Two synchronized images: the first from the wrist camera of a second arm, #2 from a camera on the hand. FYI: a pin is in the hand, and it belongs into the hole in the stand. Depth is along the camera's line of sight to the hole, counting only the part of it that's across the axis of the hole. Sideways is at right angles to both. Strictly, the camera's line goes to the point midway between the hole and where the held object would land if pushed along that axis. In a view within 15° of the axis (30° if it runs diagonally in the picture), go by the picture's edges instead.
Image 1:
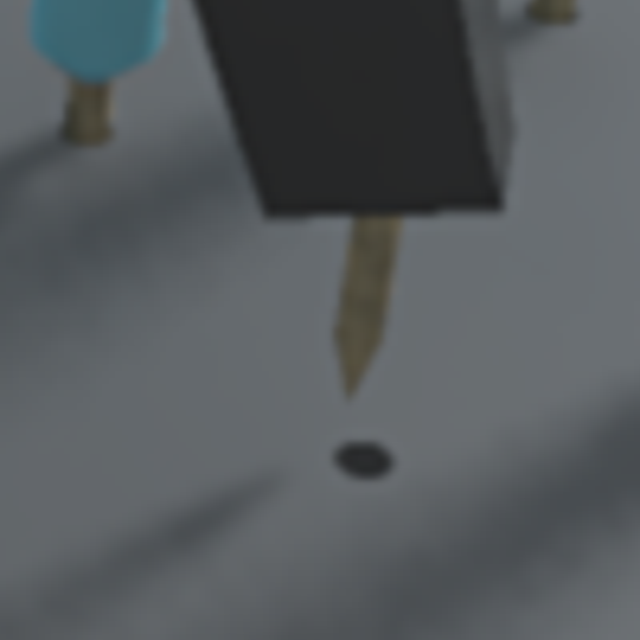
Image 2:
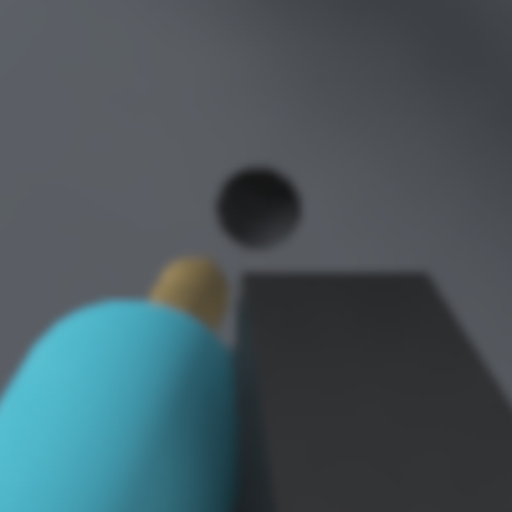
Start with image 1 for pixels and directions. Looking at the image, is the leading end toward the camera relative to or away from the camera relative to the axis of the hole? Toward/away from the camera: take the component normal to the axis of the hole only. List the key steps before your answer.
Image 1: leading end at [348, 396], hole at [364, 460]
Image 2: leading end at [208, 262], hole at [258, 208]
Let g be the gap along the axis, d the offset away from image 1's camera, and s the offset to the right in image 1
s ≈ -1.4 mm
In image 1 it looks 3.2 mm out along the axis: 0.78 g + 0.63 d = 3.2
In image 2 it looks -0.9 mm across the axis (right is positive): -0.93 d - 0.36 s = -0.9
Solving: g = 2.9 mm, d = 1.5 mm
Answer: away
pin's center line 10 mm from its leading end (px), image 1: [373, 245]
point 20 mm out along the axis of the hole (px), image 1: [415, 153]
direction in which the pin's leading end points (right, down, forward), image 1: [-0.04, 0.66, 0.75]
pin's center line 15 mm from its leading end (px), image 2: [146, 392]
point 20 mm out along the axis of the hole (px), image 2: [184, 376]
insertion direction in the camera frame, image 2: [0.20, -0.38, 0.90]
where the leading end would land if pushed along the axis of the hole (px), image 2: [219, 240]
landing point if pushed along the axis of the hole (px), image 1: [342, 438]
